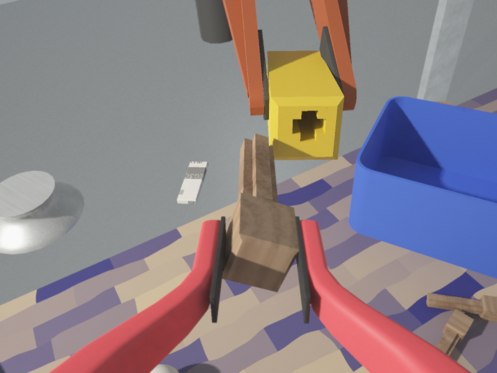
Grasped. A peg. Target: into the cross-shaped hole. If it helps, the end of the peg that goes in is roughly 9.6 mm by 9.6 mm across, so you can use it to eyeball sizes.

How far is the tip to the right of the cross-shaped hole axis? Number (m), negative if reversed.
-0.017
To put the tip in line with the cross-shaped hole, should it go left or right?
right
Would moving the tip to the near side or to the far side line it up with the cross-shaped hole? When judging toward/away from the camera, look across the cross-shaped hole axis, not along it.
near side
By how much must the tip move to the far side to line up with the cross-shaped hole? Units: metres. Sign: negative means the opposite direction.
-0.004
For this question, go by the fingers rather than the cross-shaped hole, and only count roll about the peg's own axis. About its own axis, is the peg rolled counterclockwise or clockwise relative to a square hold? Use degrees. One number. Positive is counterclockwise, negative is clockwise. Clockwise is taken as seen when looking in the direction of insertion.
-20
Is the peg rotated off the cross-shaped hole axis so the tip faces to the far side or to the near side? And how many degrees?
near side, 3°
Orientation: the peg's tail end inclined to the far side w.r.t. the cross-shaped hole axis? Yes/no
yes
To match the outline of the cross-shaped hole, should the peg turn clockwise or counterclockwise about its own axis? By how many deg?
counterclockwise, 20°
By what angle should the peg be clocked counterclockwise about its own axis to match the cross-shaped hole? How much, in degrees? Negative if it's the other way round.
20
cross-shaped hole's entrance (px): [308, 126]
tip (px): [256, 148]
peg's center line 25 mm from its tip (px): [257, 190]
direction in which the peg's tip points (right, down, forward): [0.01, -0.54, 0.84]
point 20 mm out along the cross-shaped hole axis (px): [316, 154]
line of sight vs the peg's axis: 28°
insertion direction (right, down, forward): [0.02, -0.51, 0.86]
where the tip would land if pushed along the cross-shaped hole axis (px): [256, 146]
